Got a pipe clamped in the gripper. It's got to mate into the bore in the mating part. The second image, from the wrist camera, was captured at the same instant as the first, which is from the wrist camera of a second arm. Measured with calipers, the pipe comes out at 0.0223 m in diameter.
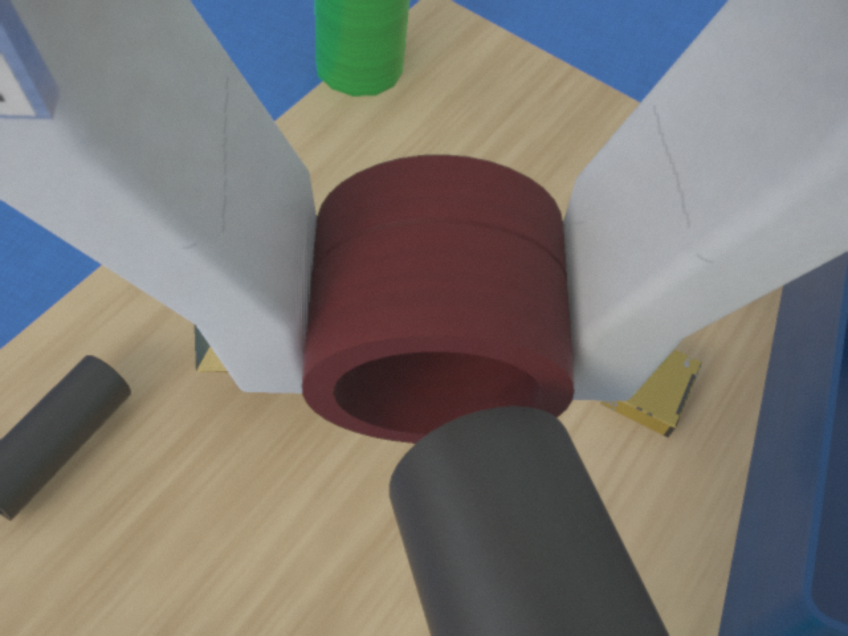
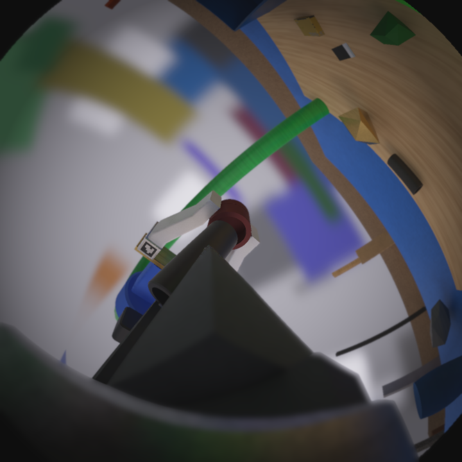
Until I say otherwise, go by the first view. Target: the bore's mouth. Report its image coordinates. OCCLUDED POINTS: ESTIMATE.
[437, 397]

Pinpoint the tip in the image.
[480, 470]

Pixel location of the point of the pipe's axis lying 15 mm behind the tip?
[525, 583]

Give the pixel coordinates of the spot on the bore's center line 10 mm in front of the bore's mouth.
[436, 476]

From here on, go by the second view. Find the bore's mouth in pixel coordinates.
[228, 232]

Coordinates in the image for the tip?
[222, 234]

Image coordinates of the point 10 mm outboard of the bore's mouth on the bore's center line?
[228, 239]

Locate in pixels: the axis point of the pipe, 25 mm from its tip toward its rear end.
[203, 256]

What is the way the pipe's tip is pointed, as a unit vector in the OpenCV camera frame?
[0.42, -0.50, 0.75]

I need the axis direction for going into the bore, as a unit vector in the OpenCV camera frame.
[0.02, -0.54, 0.84]

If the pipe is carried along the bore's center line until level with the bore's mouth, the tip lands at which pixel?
[223, 228]

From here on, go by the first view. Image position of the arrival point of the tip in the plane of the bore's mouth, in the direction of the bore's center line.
[479, 397]

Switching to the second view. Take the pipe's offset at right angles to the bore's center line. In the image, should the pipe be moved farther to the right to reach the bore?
Yes

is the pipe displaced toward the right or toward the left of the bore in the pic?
toward the left

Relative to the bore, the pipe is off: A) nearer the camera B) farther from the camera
A

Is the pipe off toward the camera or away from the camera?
toward the camera

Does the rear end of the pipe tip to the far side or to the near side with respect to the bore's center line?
Far side

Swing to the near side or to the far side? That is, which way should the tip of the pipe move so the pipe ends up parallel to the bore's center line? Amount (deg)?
4 deg to the far side

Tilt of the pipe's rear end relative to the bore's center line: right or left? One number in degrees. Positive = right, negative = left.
-24

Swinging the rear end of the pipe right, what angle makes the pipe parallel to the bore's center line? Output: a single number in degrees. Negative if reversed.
+24
